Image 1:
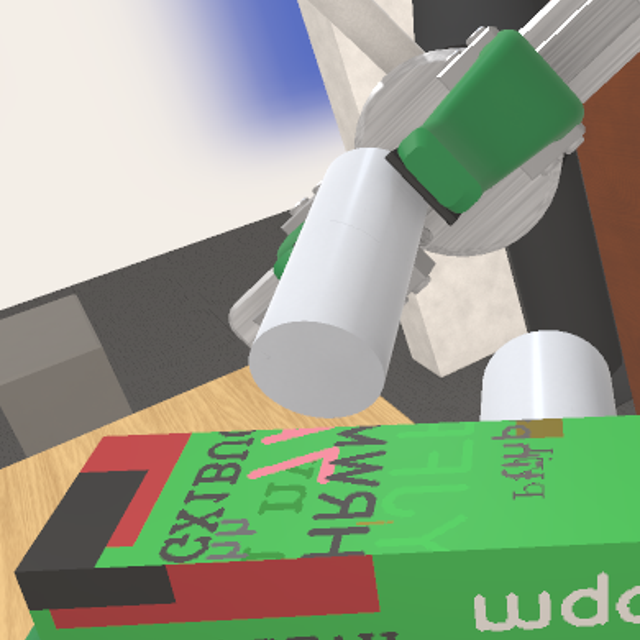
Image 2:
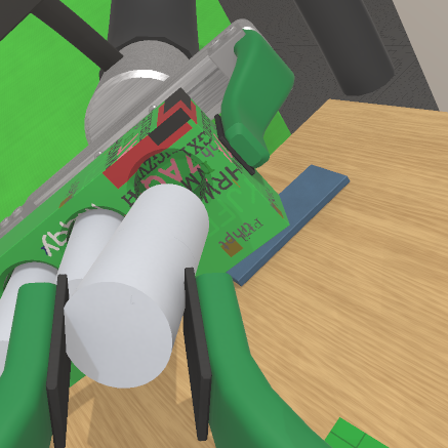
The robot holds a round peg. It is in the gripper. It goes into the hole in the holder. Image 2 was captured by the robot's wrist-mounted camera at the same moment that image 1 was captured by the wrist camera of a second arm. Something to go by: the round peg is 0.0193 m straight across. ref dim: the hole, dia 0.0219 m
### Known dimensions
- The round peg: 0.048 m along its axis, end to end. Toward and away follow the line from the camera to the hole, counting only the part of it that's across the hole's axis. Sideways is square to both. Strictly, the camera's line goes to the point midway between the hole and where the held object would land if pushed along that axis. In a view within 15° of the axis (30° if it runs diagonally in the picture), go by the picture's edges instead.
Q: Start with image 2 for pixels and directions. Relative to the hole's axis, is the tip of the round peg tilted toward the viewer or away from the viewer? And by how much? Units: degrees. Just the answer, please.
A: 5° away
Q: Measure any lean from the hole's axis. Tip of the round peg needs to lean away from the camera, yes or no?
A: No
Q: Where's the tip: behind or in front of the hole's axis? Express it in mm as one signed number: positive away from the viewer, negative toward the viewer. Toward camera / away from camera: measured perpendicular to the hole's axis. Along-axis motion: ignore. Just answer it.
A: -6.4
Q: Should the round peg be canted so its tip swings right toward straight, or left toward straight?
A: Left
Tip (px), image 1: (317, 371)
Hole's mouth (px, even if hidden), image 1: (310, 547)
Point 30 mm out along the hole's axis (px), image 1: (351, 402)
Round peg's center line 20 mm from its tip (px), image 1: (345, 286)
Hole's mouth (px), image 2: (170, 188)
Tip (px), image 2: (169, 221)
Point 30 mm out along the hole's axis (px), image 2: (168, 241)
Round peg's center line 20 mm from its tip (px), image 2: (151, 259)
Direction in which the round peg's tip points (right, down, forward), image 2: [0.20, -0.19, 0.96]
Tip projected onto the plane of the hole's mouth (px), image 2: (171, 168)
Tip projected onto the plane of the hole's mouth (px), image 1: (264, 519)
